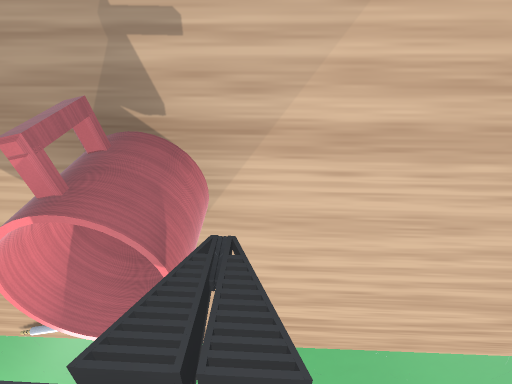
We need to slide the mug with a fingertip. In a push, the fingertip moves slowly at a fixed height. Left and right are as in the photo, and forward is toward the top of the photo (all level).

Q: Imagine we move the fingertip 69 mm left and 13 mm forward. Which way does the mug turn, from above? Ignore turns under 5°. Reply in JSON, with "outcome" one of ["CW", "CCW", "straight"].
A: {"outcome": "CCW"}

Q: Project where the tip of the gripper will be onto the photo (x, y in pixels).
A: (68, 214)

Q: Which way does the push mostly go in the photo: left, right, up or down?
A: left

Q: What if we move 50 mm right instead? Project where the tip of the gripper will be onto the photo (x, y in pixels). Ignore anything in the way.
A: (333, 244)

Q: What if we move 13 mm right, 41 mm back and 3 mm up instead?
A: (252, 304)

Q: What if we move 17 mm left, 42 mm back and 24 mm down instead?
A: (204, 263)

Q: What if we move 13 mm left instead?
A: (194, 239)
